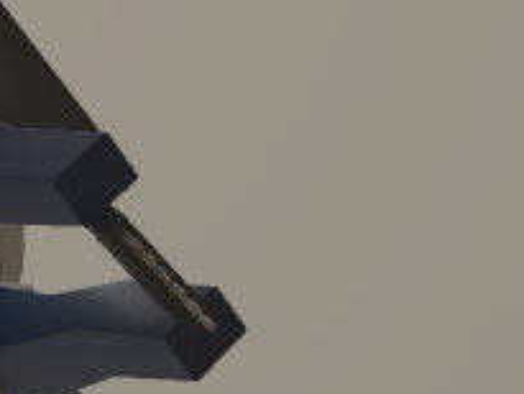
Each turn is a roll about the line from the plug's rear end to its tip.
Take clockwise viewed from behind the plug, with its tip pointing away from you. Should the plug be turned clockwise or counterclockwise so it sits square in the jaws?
counterclockwise

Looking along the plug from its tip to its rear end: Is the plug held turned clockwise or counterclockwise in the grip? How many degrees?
counterclockwise, 7°

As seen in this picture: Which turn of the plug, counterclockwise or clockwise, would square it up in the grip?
clockwise
